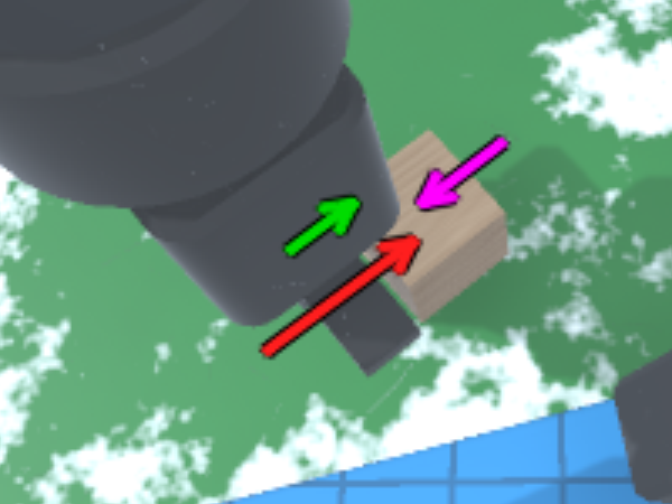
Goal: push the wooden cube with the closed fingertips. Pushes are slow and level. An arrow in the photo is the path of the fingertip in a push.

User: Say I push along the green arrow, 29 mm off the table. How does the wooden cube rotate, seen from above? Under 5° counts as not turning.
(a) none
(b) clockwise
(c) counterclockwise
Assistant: b

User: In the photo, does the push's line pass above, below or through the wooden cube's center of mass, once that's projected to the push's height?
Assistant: Above it

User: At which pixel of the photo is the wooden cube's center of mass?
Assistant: (425, 228)

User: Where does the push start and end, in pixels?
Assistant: From (290, 249) to (353, 203)
